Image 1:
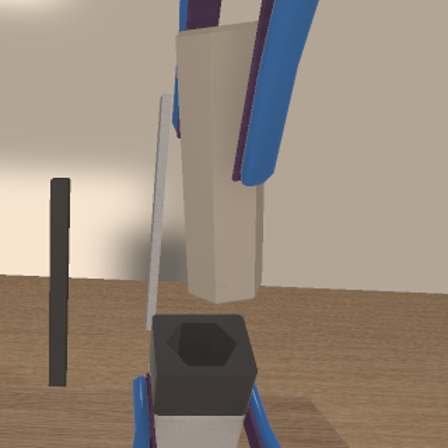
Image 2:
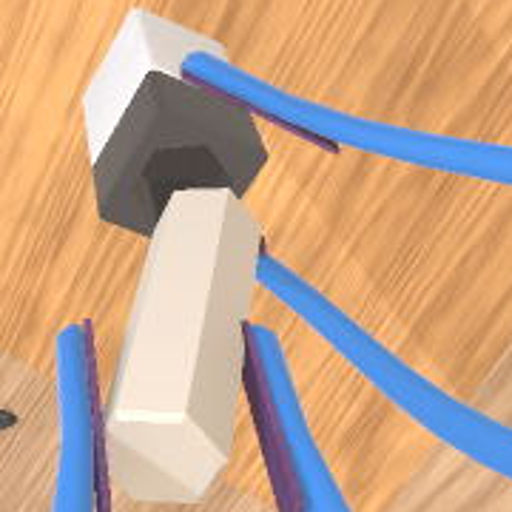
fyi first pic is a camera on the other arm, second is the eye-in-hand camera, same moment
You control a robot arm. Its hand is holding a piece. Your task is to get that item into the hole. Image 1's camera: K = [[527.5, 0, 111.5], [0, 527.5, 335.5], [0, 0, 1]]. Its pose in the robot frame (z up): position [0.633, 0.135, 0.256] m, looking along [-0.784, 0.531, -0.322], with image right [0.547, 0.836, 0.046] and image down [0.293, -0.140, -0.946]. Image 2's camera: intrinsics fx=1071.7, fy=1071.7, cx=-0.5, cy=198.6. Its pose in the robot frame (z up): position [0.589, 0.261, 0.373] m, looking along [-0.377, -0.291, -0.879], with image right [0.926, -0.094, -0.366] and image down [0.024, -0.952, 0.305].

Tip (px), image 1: (225, 290)
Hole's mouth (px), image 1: (202, 342)
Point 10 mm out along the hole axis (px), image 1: (207, 308)
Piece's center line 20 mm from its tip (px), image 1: (223, 190)
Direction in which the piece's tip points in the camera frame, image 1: [0.12, 0.86, 0.49]
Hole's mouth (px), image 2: (181, 185)
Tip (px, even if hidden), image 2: (207, 226)
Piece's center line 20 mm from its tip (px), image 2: (189, 313)
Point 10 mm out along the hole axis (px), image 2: (191, 222)
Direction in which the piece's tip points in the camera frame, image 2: [0.27, -0.52, 0.81]
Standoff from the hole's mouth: 14.9 mm
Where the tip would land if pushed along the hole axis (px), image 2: (191, 171)
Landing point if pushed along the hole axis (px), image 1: (215, 343)
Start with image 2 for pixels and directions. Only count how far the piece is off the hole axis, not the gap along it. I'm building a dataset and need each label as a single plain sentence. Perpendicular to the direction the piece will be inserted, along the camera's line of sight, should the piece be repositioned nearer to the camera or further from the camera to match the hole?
It should be repositioned further from the camera.
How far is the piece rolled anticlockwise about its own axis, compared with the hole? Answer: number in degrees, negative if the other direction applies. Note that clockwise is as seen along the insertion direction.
6.7
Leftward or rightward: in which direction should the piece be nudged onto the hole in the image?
Leftward
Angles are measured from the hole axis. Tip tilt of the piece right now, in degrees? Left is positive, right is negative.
-15.0°
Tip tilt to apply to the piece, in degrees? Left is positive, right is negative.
+15.0°
